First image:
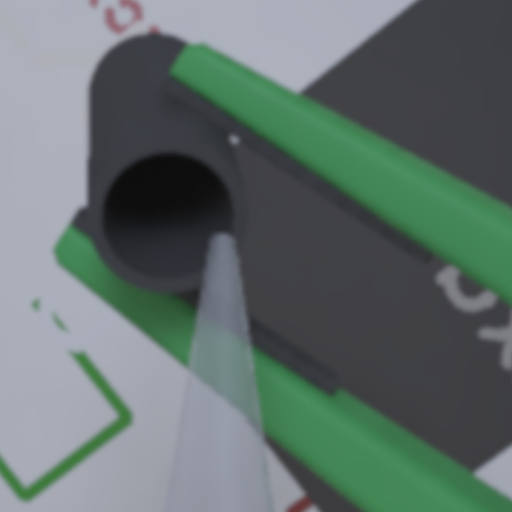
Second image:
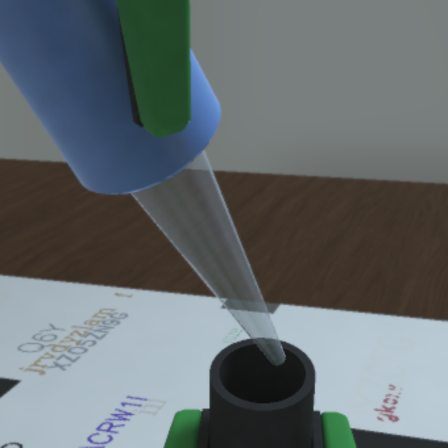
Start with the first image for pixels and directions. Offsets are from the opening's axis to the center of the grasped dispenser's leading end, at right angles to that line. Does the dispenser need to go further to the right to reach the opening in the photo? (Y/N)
N
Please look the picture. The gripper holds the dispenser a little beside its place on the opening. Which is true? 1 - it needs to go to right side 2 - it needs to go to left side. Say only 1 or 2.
2
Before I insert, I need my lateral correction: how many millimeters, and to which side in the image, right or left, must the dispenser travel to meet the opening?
5.0 mm, left
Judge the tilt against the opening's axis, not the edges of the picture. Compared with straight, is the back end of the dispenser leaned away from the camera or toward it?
Away from the camera
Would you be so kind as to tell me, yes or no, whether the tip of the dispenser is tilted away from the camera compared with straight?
No
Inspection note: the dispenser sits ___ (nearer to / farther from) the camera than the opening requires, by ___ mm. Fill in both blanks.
Farther from, 1.5 mm
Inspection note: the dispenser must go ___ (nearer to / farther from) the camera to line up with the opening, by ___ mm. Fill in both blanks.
Nearer to, 1.5 mm
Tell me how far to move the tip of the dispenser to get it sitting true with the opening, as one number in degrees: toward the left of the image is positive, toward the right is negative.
7.5°
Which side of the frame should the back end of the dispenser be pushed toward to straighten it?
Right
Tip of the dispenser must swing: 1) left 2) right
1
